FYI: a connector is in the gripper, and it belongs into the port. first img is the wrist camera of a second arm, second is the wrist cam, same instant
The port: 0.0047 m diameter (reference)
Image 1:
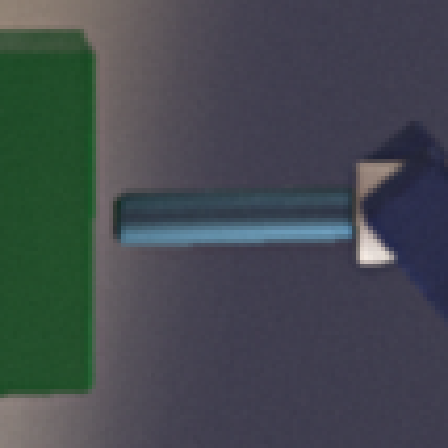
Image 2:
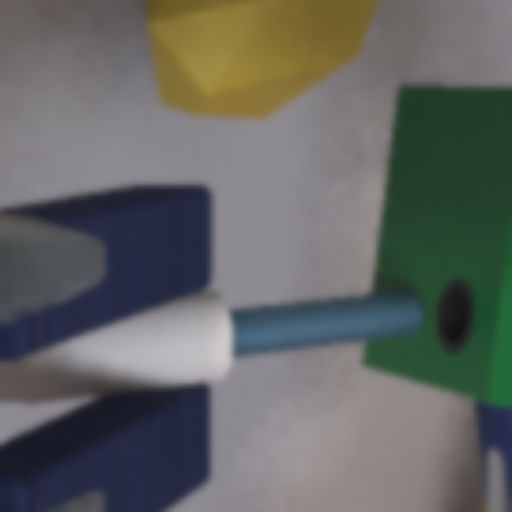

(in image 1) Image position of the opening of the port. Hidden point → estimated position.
(90, 270)
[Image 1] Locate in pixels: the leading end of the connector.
(114, 218)
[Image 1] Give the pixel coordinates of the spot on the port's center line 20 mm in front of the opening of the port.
(357, 262)
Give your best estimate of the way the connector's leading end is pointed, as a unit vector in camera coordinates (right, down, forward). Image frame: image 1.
[-1.00, 0.02, -0.10]
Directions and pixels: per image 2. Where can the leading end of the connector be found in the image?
(417, 311)
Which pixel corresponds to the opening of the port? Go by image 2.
(455, 316)
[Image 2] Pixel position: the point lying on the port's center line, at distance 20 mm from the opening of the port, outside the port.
(235, 304)
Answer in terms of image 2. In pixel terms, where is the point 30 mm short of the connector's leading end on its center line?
(63, 353)
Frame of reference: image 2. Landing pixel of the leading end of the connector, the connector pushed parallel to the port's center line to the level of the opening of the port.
(434, 312)
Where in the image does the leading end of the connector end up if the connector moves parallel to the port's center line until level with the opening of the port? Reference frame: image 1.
(91, 219)
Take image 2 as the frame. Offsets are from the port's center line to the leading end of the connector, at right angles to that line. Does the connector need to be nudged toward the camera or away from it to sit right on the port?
Toward it
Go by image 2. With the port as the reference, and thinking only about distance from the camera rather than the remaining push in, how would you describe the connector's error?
Further from the camera than the target
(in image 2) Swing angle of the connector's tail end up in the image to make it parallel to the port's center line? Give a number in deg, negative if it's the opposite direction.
+9
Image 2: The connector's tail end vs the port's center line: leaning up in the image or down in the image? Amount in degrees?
down, 9 degrees
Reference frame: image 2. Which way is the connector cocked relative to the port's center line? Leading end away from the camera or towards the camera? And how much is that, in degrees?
towards, 3 degrees
